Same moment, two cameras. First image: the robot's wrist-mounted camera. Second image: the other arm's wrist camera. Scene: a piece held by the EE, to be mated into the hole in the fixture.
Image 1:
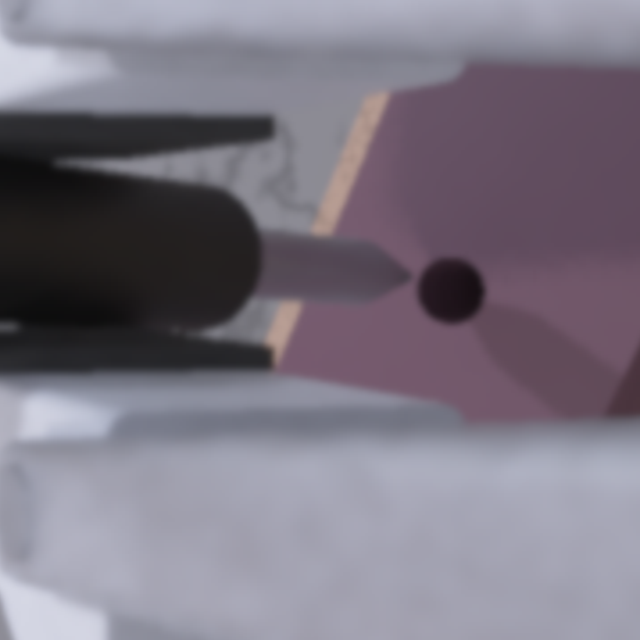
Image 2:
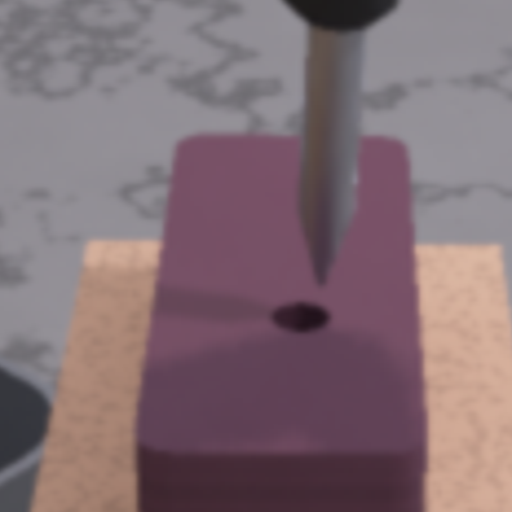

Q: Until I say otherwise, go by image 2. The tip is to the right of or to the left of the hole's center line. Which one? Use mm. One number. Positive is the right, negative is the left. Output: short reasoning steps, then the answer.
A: Tip at (321, 283), hole at (300, 317)
Gap along the axis ≈ 4.3 mm
Pushed straight in, it lands at (320, 319)
Its miss has a component of 20.3 px to the right
Scale that way ≈ 9.49 px/mm
Offset = 20.3 / 9.49 = 2.1 mm
So: 2.1

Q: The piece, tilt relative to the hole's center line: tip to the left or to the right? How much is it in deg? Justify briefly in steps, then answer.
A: Tip at (321, 283)
20 mm back along its center line: (332, 111)
If it were straight, that would be at (322, 107)
The difference has a component of 9.8 px to the right
At about 10.13 px/mm, that's 9.8 / 10.13 = 1.0 mm
Its back end leans asin(1.0 / 20) = 3° that way, so its tip points to the left
So: 3 degrees left

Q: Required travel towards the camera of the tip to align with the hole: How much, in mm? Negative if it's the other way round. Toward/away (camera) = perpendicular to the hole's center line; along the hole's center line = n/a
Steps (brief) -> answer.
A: Image 2: tip at (321, 283), hole at (300, 317)
Image 1: tip at (408, 276), hole at (450, 290)
Let g be the gap along the axis, d the offset away from image 2's camera, and s the offset to the right in image 2
s ≈ 2.1 mm
In image 2 it looks 3.5 mm out along the axis: 0.87 g + 0.49 d = 3.5
In image 1 it looks -1.4 mm across the axis (down is positive): 0.89 d - 0.46 s = -1.4
Solving: g = 4.3 mm, d = -0.5 mm
So: -0.5

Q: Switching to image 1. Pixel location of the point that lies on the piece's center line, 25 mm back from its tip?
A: (250, 262)

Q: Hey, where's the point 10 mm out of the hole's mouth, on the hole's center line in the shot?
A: (397, 293)

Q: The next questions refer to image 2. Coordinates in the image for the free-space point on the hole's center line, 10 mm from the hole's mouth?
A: (300, 233)

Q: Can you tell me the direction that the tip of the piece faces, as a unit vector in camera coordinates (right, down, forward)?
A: [-0.07, 0.81, 0.59]

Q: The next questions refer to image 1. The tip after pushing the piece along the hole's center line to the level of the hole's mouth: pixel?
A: (431, 276)

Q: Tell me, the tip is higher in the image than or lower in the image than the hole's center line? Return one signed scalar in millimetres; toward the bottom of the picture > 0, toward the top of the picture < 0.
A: -1.4

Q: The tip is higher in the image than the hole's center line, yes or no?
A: yes
